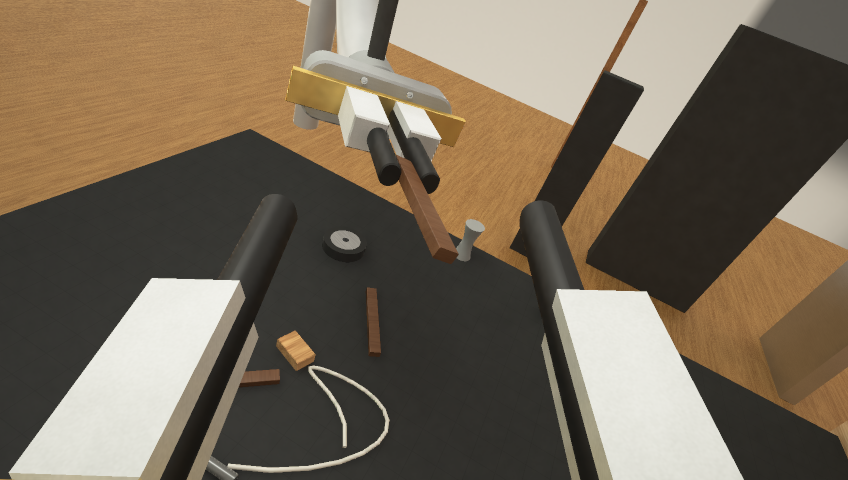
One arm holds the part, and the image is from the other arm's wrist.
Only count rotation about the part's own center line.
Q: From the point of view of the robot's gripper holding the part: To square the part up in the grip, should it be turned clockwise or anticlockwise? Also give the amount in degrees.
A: 12 degrees clockwise
